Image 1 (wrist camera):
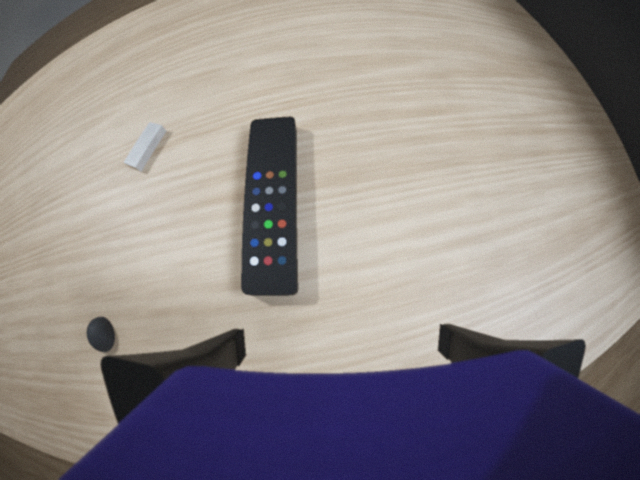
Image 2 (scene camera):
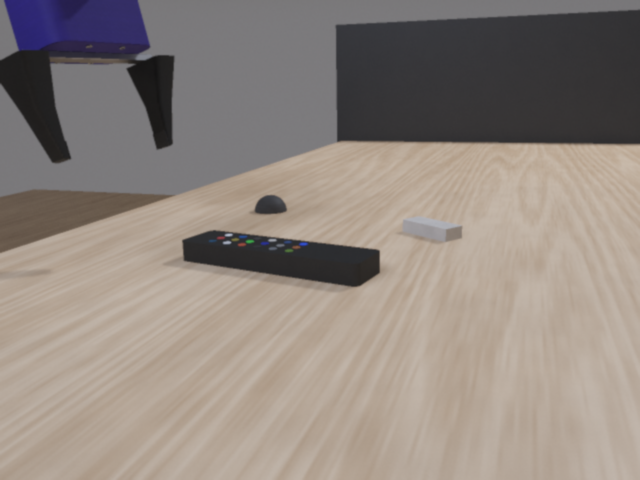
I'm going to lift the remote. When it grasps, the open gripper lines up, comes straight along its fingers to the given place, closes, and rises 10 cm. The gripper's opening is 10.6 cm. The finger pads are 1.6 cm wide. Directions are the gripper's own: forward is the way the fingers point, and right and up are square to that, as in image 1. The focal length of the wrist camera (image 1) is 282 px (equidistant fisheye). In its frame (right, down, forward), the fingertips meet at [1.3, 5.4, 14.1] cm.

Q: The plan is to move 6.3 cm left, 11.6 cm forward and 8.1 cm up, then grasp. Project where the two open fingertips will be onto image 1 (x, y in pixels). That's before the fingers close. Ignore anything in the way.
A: [212, 212] and [323, 209]

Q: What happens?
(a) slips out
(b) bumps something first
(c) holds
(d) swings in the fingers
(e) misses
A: c

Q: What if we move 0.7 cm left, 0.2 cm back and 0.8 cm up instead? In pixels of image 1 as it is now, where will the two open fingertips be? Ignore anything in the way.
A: [230, 329] and [428, 326]

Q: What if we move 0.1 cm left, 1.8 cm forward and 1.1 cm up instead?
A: [250, 314] and [427, 310]
